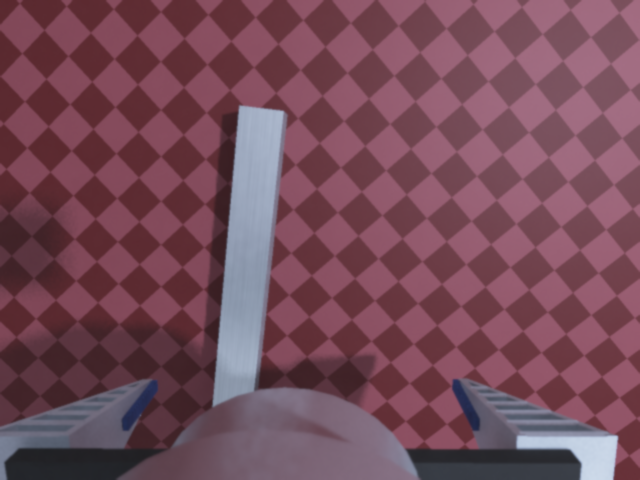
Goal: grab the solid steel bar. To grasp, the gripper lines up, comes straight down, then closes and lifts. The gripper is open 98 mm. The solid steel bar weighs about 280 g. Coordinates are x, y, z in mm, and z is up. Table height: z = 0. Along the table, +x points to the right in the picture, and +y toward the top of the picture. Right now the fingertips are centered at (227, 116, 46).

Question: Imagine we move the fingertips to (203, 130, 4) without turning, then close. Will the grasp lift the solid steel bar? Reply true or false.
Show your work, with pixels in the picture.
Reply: Open fingertips: (135, 306) and (370, 305)
Their height above the table: 4 mm
Way in: clear.
The fingers overlap it by 11 mm from their tips.
Width at the pads: 16 mm
Once gripped, the pads press on it about 5° from head-on.
Weight: about 280 g
Center of mass: (246, 290), 8 mm horizontally from the middle of where it's gripped
The pads can hold that.
Answer: true

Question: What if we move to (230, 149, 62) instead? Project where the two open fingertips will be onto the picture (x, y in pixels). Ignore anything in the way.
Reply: (141, 307) and (482, 305)
